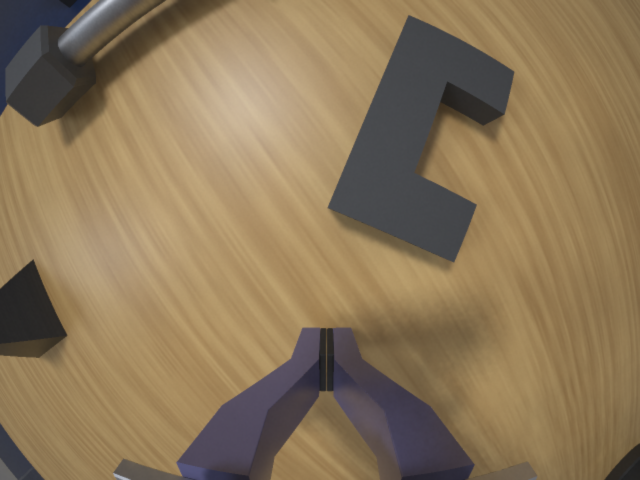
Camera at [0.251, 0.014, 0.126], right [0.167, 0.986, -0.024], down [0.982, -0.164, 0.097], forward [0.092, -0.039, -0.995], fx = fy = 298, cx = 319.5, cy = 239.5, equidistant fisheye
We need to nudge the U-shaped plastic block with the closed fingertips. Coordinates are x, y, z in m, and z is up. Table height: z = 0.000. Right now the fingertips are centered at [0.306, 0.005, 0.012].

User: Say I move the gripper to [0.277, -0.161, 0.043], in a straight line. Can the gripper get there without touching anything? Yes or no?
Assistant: Yes

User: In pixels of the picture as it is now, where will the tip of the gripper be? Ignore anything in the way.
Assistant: [8, 327]

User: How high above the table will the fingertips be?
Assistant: 0.043 m

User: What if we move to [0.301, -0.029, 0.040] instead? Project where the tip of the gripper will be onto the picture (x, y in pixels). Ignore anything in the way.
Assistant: [225, 377]

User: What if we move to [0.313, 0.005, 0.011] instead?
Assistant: [329, 359]

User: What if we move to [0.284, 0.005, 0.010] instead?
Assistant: [318, 296]

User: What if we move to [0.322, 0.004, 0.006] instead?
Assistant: [329, 370]

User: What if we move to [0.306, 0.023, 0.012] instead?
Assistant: [370, 338]
